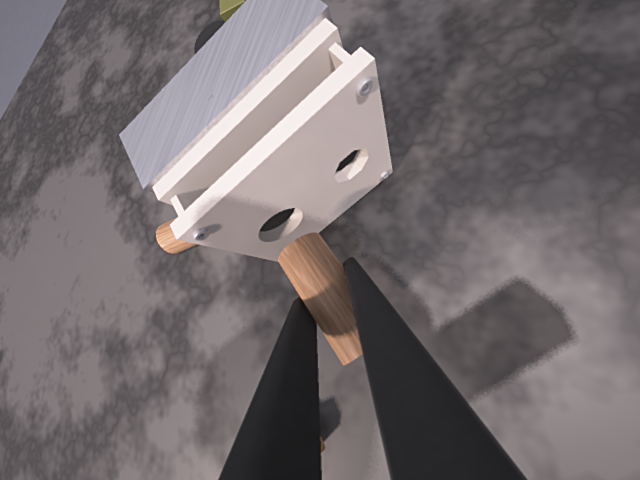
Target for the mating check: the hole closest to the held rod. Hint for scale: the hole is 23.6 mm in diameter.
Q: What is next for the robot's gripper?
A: Move the held rod 1.2 mm left and 3.7 mm to the near side. Then push it straight in.
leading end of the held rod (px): [299, 248]
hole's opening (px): [281, 225]
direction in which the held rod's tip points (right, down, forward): [-0.55, -0.76, 0.35]
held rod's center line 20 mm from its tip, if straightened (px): [323, 283]
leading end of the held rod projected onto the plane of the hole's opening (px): [285, 227]
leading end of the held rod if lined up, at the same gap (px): [295, 247]
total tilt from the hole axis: 0.0°
